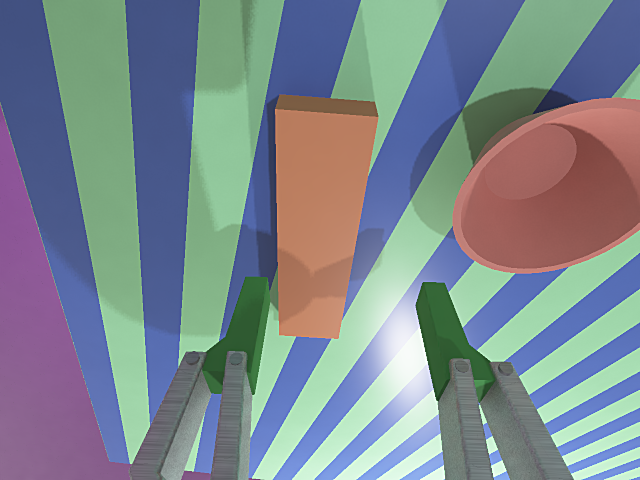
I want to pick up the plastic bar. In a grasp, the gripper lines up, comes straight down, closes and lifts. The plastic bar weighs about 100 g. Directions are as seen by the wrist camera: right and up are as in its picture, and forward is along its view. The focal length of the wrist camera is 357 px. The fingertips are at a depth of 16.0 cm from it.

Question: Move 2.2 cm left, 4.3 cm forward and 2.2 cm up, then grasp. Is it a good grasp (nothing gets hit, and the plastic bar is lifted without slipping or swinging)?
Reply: Yes

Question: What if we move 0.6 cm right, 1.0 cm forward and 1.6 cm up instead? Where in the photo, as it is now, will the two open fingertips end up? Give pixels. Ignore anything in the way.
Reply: [284, 254] and [425, 258]

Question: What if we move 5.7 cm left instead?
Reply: [142, 289] and [290, 294]

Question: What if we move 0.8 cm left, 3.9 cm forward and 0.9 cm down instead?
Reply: [264, 295] and [384, 299]

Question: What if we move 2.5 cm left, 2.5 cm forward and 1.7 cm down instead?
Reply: [227, 315] and [356, 319]
